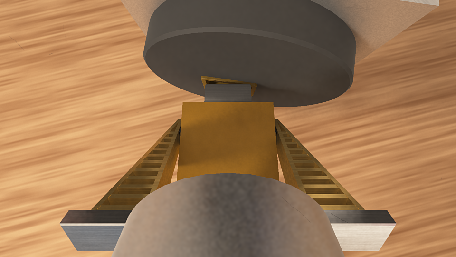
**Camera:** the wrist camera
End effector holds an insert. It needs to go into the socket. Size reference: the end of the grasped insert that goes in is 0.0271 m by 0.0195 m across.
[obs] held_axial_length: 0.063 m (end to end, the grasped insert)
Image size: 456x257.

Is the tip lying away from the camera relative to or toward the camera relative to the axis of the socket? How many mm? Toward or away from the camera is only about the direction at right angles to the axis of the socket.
Unclear from this view: probably between 13 mm toward and 3 mm toward. I'd look again from closer, or from another side.
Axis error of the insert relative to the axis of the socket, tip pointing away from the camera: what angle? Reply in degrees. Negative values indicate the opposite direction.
15
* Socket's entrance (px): [228, 88]
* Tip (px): [228, 92]
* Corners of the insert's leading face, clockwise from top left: [206, 84], [249, 84], [247, 99], [208, 99]
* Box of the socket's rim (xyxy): [205, 80, 252, 95]
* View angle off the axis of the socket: 74°
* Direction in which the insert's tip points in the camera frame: [0.00, -0.94, 0.35]
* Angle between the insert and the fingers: 37°
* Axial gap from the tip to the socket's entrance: 4 mm
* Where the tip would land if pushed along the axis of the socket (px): [228, 85]
